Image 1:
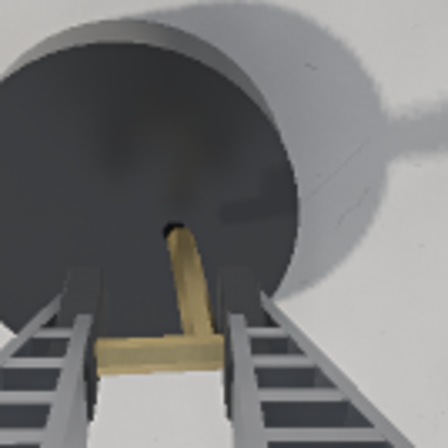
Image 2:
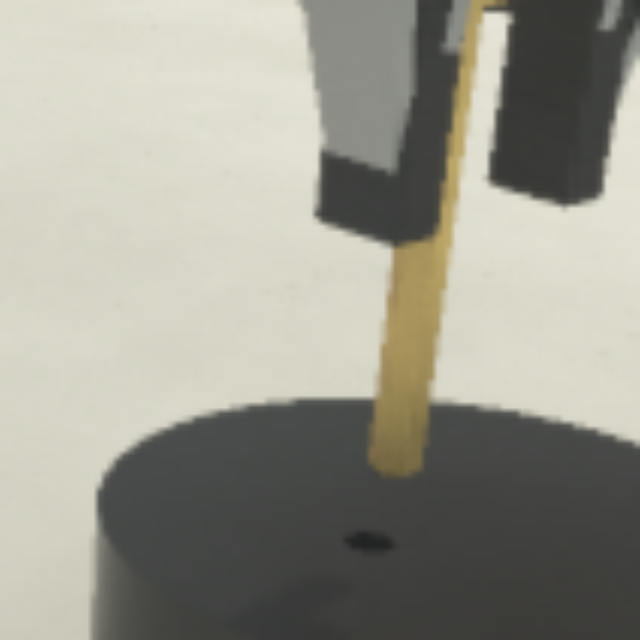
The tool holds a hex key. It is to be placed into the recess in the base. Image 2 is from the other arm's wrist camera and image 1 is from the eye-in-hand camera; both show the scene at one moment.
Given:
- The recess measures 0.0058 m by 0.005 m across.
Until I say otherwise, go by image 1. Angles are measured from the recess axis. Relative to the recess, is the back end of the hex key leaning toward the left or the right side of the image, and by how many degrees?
Toward the right side, 4 degrees
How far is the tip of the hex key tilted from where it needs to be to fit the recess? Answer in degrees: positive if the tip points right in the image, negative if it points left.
-4°
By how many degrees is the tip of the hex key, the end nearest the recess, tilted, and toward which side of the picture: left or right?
4° to the left
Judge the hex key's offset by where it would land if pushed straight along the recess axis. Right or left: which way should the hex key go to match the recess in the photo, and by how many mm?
Left, 1.3 mm
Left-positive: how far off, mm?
-1.3 mm
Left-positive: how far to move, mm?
1.3 mm
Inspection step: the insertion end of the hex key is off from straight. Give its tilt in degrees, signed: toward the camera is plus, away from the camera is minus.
-3°
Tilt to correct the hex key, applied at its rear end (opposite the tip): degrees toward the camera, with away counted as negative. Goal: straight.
-3°
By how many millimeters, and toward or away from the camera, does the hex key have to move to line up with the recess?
3.0 mm away from the camera.
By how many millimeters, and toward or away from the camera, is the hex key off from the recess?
3.0 mm toward the camera.
